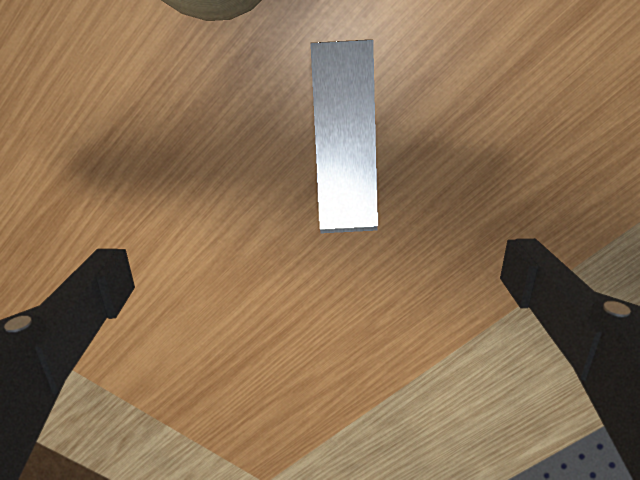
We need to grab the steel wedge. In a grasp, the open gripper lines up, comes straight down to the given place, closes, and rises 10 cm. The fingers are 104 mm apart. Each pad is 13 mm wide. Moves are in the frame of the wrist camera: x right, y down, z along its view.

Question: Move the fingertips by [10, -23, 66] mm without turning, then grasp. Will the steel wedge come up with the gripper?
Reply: Yes

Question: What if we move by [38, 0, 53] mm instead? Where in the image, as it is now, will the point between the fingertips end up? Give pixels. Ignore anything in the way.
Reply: [414, 256]

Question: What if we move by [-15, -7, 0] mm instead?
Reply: [263, 237]

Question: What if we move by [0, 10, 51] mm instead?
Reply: [318, 282]
